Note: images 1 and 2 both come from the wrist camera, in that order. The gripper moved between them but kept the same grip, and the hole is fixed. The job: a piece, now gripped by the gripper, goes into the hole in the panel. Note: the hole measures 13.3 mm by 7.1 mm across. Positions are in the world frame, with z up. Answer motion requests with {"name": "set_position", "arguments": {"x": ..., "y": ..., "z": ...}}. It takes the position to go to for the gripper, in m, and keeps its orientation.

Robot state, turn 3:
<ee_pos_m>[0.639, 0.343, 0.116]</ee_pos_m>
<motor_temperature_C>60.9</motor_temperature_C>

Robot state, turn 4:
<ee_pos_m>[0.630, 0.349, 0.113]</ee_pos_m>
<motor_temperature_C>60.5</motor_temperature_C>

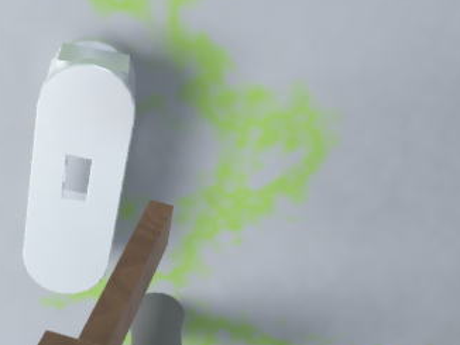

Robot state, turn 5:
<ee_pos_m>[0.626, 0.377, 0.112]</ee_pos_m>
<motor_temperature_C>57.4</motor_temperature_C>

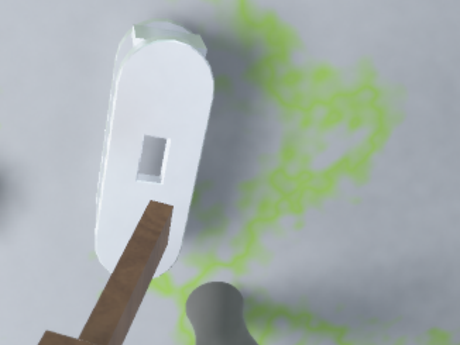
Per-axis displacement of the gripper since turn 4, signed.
[-0.004, 0.028, -0.001]
